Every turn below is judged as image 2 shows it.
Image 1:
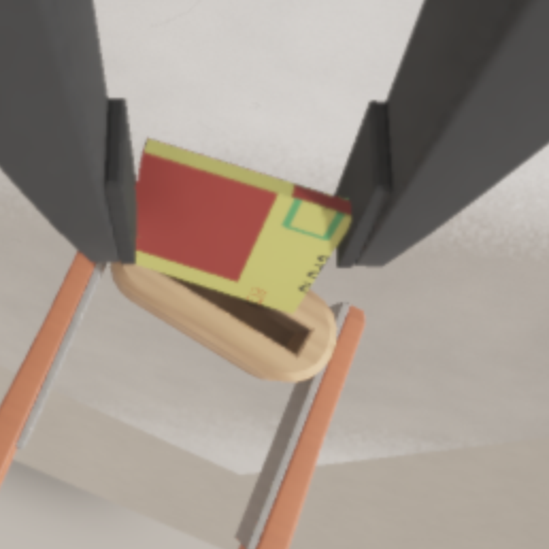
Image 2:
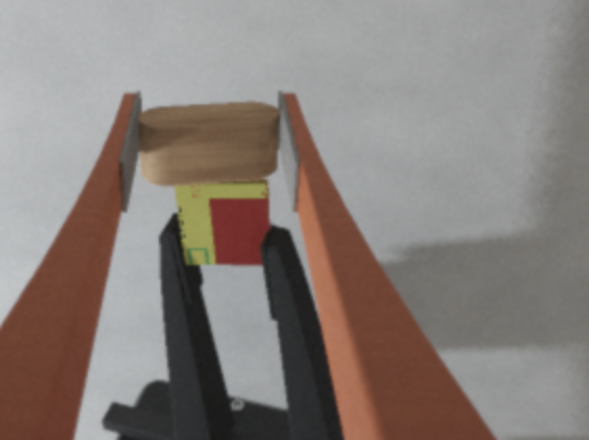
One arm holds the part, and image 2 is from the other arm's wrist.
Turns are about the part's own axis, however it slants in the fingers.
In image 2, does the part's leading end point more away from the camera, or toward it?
Toward
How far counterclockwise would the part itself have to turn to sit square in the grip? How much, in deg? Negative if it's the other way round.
-15
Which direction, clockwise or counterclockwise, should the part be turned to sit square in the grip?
Clockwise
